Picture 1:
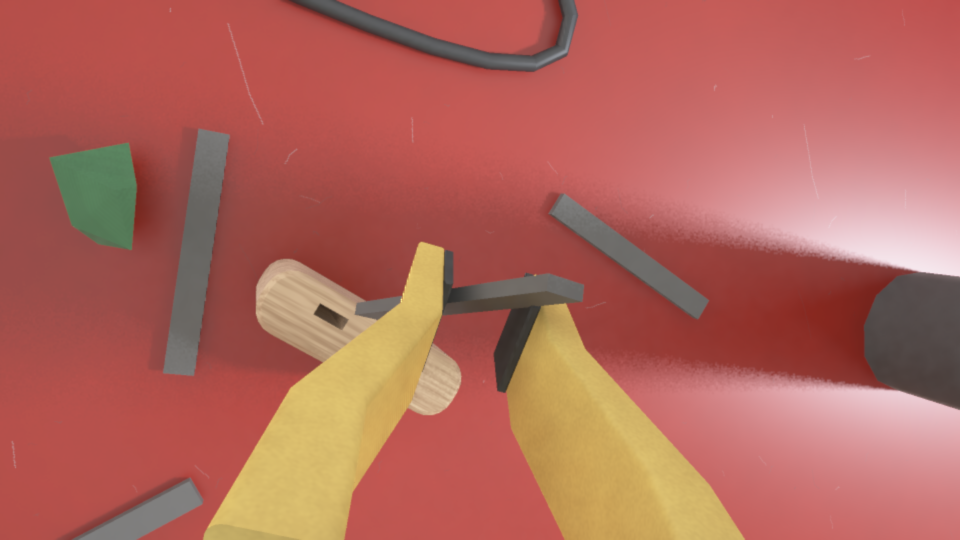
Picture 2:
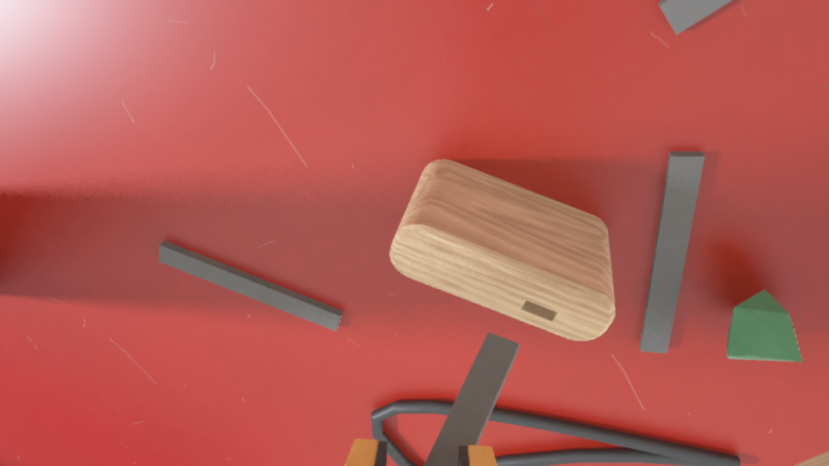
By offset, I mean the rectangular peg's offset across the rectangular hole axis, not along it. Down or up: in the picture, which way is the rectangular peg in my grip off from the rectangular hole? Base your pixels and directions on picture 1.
up
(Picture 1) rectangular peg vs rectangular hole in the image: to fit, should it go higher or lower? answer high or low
low
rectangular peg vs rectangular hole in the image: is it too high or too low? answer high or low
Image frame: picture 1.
high
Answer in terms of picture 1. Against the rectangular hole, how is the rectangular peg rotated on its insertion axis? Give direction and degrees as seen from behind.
Anticlockwise 17°
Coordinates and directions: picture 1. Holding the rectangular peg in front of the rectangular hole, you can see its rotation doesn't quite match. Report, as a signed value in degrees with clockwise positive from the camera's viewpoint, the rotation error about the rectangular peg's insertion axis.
-17 degrees
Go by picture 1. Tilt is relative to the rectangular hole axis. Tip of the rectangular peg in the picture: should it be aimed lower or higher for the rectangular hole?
higher
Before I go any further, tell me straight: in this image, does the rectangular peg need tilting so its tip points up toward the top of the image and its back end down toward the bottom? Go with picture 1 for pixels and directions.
Yes
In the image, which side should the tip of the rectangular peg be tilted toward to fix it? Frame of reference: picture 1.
Right
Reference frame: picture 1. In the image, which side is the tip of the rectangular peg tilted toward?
Left
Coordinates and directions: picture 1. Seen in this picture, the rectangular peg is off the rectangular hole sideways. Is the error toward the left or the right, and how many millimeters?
Toward the right, 10.2 mm
